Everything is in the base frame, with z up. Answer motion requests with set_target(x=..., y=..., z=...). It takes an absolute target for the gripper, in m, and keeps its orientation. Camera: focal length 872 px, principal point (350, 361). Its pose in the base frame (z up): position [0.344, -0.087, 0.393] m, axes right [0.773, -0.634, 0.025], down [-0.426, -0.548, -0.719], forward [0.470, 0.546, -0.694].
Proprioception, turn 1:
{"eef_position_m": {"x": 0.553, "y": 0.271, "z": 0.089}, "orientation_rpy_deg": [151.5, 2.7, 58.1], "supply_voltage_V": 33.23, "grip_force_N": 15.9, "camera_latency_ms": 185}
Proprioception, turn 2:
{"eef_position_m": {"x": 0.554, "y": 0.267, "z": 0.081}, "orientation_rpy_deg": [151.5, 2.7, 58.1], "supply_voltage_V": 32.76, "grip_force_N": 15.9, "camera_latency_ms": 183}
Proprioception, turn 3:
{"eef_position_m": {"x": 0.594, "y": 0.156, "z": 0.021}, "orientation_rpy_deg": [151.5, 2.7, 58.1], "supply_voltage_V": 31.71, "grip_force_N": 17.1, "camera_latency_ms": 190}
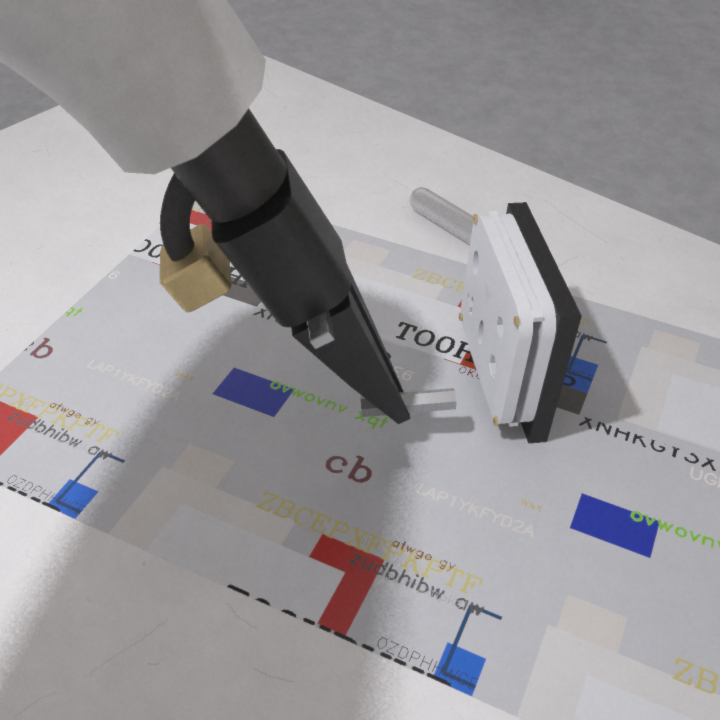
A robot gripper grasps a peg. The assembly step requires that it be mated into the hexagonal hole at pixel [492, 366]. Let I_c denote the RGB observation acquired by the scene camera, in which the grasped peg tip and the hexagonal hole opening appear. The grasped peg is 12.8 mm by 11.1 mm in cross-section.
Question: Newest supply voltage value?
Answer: 31.71 V
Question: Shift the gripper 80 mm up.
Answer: set_target(x=0.594, y=0.156, z=0.101)
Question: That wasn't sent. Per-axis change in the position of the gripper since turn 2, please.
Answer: {"x": 0.040, "y": -0.111, "z": -0.060}
